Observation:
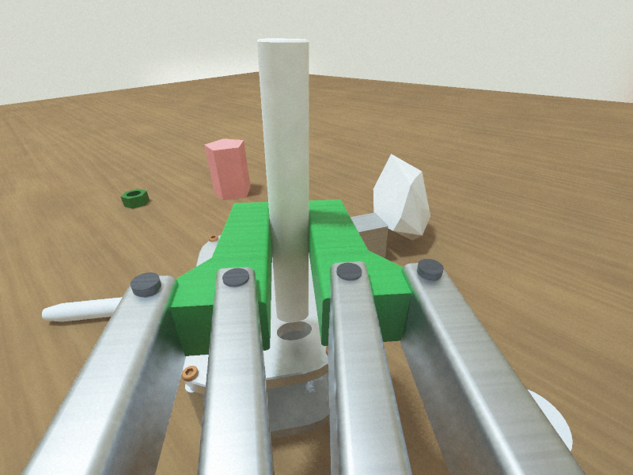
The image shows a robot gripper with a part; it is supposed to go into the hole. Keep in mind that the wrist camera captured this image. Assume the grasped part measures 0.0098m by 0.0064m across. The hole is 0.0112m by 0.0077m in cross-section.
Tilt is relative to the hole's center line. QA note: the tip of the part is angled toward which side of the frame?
Left

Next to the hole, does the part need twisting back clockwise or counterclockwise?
counterclockwise

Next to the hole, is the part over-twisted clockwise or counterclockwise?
clockwise

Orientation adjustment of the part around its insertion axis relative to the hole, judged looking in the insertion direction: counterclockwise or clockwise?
counterclockwise
